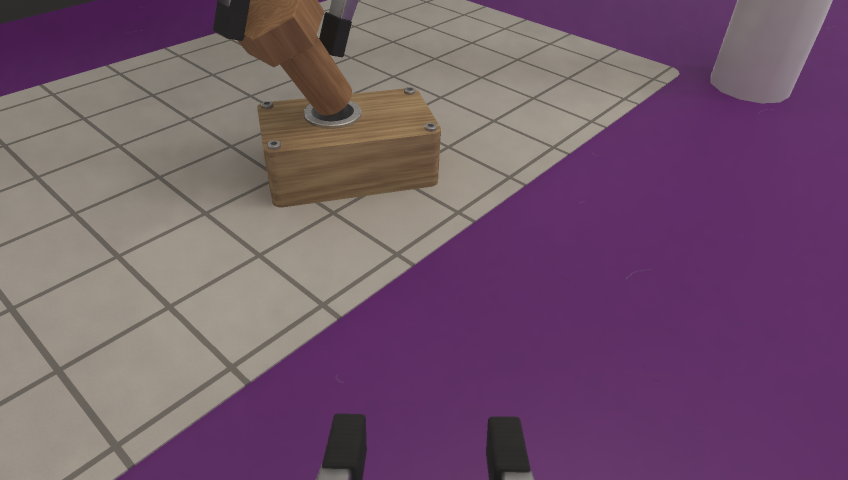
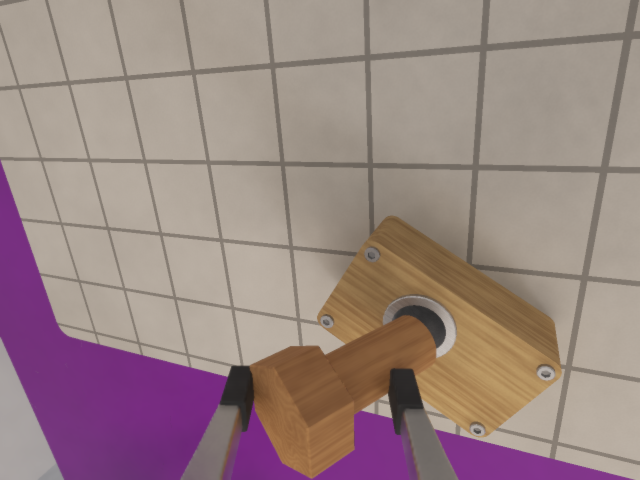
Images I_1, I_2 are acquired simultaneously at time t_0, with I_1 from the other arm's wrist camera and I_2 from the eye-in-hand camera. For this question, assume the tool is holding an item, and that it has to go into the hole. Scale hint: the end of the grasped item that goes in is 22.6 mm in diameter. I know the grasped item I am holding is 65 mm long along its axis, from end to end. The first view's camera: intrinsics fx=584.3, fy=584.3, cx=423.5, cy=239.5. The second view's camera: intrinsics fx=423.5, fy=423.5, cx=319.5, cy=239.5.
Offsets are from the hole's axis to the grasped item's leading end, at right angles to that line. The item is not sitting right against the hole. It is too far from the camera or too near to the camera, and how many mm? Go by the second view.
Too far from the camera, by 0.9 mm.

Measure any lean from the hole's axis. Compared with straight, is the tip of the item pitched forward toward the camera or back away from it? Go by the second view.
The tip is pitched forward toward the camera.

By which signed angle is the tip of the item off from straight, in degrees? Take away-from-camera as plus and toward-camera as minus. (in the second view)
-8°

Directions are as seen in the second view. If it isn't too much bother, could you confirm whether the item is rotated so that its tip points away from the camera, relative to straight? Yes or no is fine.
No

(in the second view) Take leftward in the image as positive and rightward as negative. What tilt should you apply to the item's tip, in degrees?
30°

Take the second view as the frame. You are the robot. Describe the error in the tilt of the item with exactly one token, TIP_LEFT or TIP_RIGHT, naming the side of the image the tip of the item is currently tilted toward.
TIP_RIGHT

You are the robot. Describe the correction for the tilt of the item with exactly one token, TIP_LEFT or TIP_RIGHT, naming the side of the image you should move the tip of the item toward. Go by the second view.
TIP_LEFT
